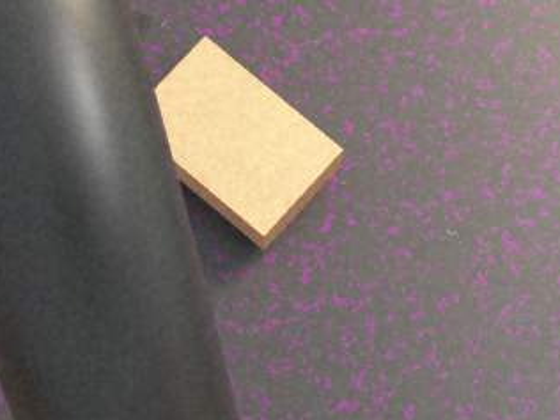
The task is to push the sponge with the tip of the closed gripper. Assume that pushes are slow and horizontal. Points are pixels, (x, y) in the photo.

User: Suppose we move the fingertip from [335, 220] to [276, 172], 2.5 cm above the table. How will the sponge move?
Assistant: It slides along with almost no turn.
